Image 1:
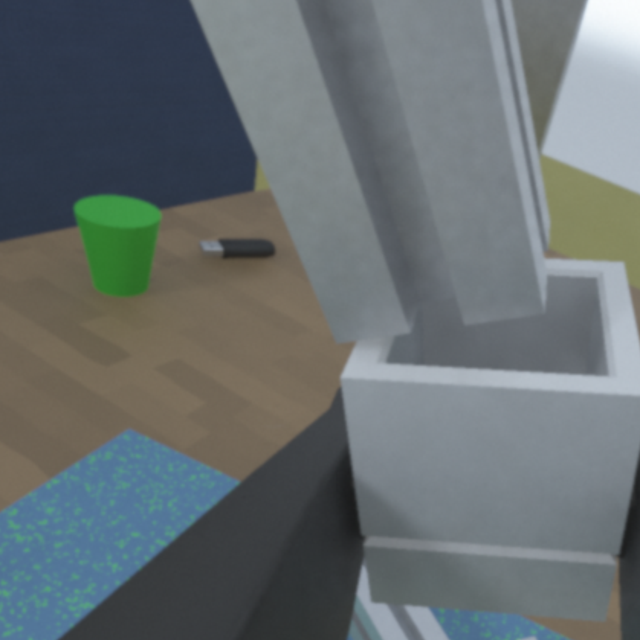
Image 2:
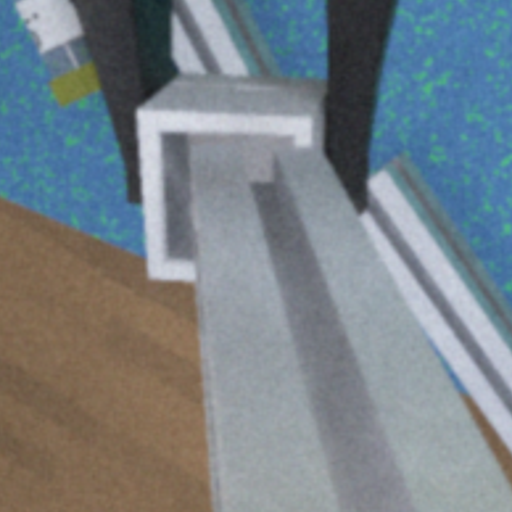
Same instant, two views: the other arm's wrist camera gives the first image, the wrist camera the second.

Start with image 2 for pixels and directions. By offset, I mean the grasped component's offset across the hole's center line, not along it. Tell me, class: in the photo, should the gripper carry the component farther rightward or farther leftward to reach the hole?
It should carry it farther leftward.

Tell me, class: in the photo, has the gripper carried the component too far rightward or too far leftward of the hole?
It has carried it too far rightward.

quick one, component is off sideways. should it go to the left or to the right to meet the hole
to the left

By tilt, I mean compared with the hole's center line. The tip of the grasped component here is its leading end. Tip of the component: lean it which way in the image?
Right

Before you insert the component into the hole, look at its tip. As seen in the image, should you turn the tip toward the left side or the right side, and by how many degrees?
The right side, 14 degrees
